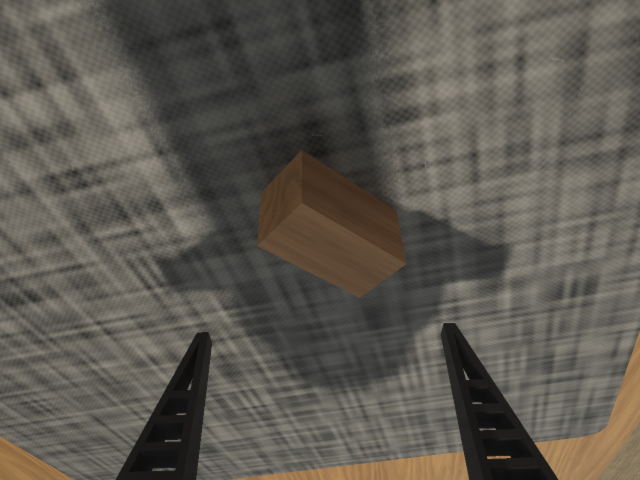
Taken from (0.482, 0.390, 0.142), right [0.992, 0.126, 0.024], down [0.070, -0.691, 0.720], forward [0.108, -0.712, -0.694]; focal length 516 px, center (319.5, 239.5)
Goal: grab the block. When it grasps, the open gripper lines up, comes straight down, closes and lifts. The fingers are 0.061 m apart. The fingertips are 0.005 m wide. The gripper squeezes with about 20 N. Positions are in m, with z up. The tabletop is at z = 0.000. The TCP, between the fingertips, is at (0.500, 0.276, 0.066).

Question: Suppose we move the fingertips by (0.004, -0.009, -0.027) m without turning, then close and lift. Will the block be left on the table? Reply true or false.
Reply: true
